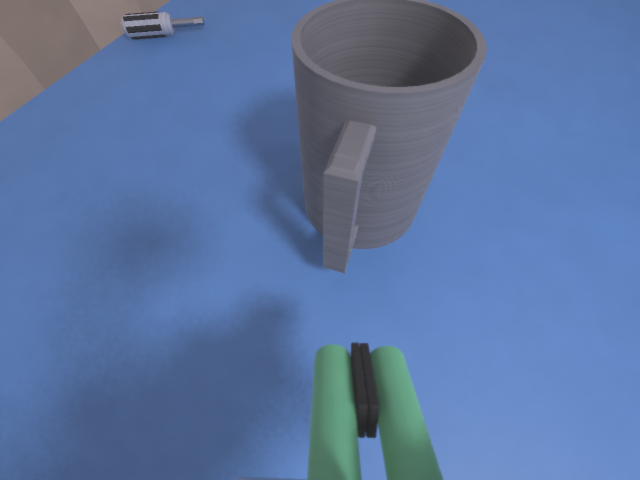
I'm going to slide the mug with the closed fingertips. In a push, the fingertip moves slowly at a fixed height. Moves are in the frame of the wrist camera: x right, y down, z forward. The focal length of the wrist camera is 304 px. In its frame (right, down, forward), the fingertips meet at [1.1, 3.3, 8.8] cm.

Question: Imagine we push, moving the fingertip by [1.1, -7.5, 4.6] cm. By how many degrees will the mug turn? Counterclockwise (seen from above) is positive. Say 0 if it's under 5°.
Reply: 0

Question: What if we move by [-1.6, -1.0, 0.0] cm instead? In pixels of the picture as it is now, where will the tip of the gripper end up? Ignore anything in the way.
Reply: [302, 321]

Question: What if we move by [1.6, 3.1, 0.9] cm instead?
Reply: [405, 442]
